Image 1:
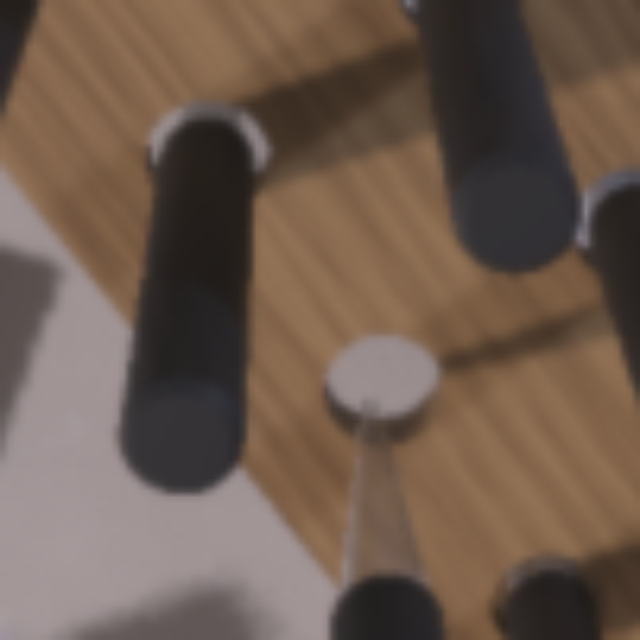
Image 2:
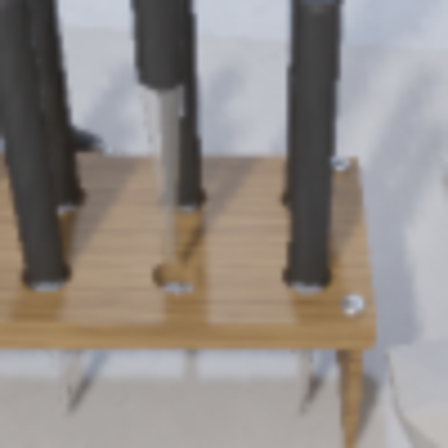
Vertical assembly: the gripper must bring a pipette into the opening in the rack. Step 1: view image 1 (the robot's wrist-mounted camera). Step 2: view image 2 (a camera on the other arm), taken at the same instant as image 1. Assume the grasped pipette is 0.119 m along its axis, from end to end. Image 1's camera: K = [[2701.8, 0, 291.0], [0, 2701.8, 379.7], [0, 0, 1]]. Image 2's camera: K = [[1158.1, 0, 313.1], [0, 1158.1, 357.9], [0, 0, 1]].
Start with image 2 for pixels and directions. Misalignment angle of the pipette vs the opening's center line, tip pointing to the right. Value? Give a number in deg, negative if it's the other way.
0
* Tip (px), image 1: x=370, y=405
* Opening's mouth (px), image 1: x=384, y=391
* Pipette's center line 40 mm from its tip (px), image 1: x=383, y=579
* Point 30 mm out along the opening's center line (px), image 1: x=394, y=512
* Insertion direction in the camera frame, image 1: [0.00, -0.38, 0.93]
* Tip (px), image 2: x=171, y=262
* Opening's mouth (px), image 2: x=177, y=275
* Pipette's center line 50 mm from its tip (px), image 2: x=159, y=72
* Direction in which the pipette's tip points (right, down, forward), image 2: [-0.04, 0.72, 0.69]
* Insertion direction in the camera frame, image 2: [-0.04, 0.72, 0.69]
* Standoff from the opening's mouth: 4.8 mm
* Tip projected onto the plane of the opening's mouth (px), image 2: x=172, y=278
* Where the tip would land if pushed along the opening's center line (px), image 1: x=369, y=388

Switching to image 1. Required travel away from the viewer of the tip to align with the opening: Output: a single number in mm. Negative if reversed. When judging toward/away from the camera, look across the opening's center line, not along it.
0.5

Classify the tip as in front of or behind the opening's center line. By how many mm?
In front, 0.5 mm
